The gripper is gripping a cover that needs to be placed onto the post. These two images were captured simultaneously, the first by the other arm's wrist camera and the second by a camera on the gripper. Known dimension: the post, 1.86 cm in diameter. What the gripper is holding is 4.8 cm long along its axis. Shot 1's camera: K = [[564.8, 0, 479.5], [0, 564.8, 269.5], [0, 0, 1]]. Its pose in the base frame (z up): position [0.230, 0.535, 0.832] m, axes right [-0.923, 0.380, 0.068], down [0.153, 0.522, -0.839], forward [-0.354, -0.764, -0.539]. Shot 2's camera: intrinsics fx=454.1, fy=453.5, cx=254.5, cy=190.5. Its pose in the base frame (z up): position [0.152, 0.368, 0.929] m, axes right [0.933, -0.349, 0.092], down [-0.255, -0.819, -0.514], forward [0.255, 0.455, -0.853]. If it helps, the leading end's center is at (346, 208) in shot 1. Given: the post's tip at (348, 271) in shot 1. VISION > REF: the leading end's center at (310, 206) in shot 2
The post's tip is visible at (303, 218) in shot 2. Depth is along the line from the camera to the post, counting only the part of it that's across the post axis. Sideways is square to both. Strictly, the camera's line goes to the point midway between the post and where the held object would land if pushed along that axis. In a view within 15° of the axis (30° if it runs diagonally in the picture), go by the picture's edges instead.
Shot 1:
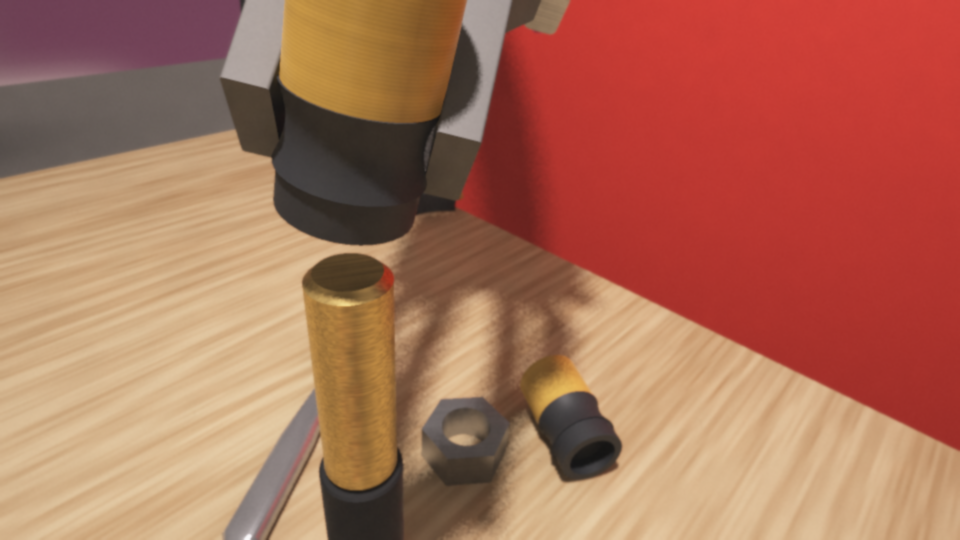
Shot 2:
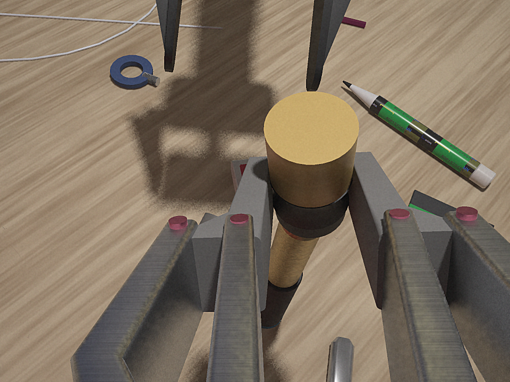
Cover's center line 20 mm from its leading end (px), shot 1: (360, 109)
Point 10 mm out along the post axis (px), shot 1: (345, 228)
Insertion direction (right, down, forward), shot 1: [-0.07, 0.84, 0.54]
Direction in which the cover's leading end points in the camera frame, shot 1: [-0.26, 0.81, 0.53]
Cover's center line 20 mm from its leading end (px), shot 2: (310, 177)
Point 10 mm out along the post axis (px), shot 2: (308, 206)
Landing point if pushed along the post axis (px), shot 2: (303, 222)
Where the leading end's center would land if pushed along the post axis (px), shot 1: (350, 265)
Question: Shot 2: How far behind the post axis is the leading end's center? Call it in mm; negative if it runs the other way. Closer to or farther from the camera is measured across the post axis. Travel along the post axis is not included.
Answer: -2
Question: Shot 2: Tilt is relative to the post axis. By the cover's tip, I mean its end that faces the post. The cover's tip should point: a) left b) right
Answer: a
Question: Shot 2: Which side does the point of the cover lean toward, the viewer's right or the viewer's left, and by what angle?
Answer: The viewer's right, 10°
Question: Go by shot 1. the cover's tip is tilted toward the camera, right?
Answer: no
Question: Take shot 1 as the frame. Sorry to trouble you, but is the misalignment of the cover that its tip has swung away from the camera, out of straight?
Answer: Yes
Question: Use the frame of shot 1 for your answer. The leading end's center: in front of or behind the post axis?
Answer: Behind
